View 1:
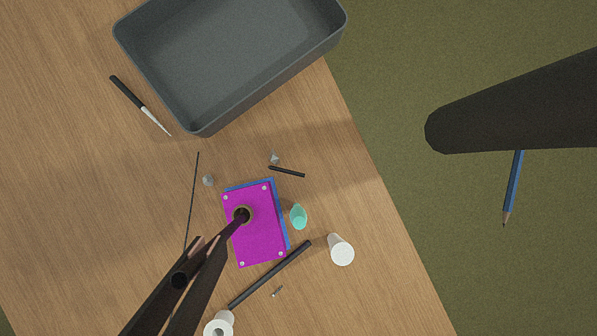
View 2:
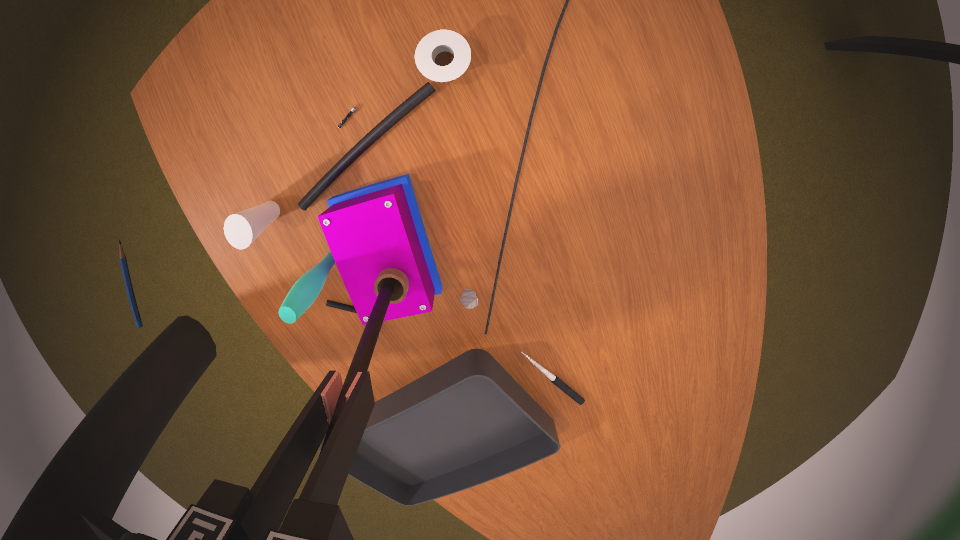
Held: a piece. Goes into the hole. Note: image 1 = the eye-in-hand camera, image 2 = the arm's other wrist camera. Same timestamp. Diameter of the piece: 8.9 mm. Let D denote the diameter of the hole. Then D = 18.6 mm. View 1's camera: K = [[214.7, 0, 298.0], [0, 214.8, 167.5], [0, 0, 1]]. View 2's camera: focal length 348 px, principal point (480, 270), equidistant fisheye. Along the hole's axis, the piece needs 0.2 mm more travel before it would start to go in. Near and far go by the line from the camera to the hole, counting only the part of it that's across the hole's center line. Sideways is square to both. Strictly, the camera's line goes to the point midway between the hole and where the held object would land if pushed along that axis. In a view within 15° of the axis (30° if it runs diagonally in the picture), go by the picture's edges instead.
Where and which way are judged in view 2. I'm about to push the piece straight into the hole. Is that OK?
Yes. It's lined up and straight, so push it straight in.

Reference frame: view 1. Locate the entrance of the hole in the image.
(241, 215)

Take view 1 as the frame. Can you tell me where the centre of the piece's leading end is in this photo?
(243, 216)

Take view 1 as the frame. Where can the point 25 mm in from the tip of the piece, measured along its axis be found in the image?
(237, 221)

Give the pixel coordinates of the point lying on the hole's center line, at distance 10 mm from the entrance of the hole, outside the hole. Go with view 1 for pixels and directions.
(239, 217)

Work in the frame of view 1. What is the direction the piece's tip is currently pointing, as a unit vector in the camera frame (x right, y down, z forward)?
[-0.04, 0.01, 1.00]

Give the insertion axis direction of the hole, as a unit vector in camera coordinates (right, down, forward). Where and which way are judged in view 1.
[-0.04, 0.00, 1.00]

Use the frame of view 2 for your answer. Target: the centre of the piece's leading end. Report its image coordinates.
(387, 288)

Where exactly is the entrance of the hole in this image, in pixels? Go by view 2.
(390, 289)

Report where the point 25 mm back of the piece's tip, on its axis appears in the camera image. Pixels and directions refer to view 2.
(380, 307)

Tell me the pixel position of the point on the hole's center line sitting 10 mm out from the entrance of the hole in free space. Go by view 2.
(387, 296)

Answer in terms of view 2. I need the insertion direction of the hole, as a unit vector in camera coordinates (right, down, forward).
[-0.04, -0.43, 0.90]

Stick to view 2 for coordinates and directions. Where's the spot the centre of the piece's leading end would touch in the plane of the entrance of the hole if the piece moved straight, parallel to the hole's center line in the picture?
(387, 288)

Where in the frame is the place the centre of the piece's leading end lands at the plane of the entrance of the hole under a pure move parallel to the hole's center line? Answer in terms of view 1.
(243, 216)
